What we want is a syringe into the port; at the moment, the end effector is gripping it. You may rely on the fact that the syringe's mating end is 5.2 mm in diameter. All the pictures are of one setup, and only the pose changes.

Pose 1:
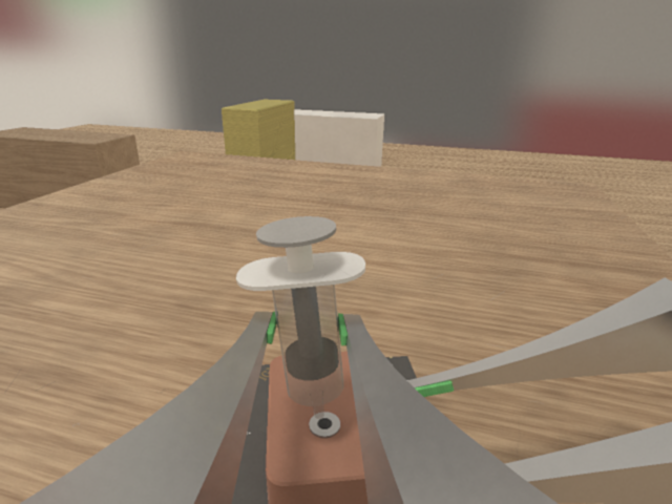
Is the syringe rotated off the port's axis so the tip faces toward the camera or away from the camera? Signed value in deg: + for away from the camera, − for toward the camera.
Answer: -3
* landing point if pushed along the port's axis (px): [319, 427]
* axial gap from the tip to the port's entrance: 7 mm

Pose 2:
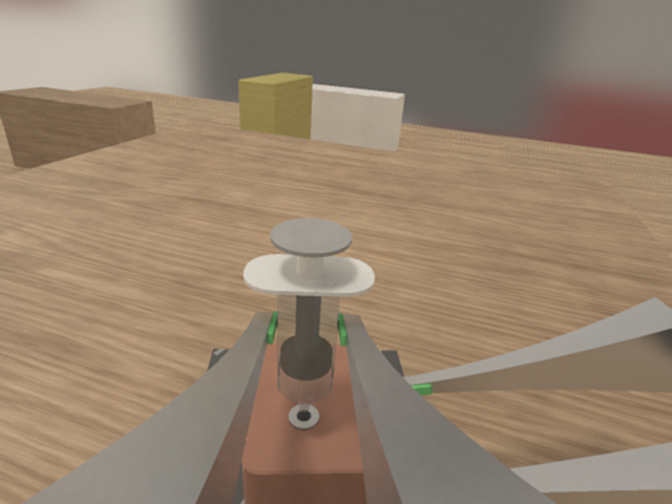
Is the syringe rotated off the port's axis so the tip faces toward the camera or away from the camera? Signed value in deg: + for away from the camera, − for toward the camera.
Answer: 0
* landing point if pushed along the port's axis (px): [303, 419]
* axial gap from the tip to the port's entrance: 7 mm

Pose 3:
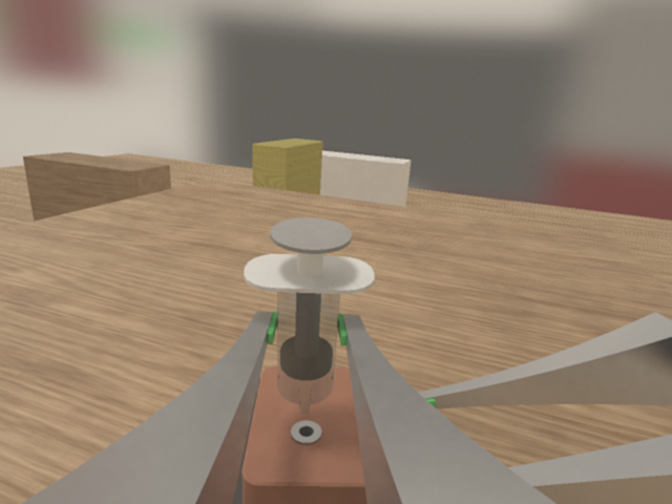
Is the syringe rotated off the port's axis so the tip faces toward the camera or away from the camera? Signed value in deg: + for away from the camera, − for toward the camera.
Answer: 6
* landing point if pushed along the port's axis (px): [303, 431]
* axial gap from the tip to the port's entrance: 11 mm

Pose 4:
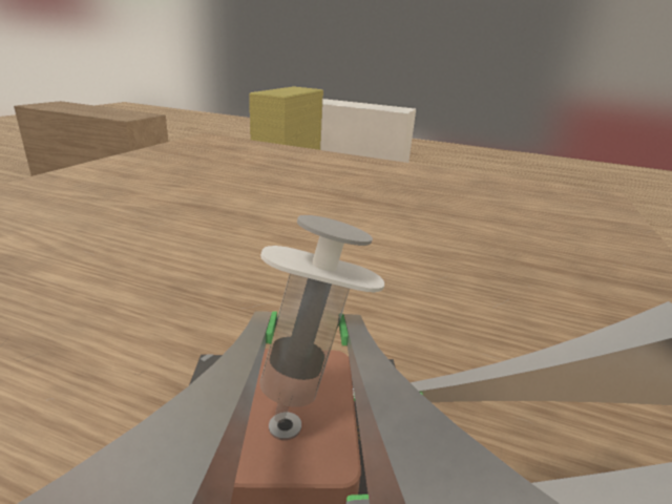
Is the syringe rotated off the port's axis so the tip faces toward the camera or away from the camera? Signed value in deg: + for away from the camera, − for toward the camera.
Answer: -9
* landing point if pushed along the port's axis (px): [279, 424]
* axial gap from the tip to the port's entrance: 3 mm

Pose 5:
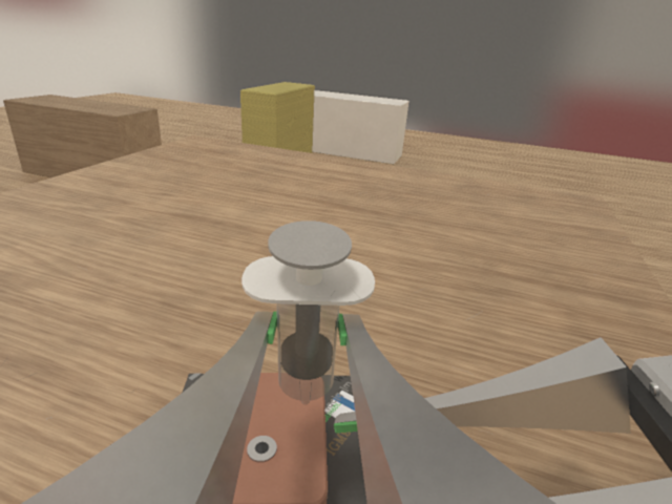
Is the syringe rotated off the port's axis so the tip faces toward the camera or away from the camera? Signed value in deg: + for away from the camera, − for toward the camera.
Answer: 6
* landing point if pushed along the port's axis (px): [303, 443]
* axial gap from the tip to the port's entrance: 27 mm
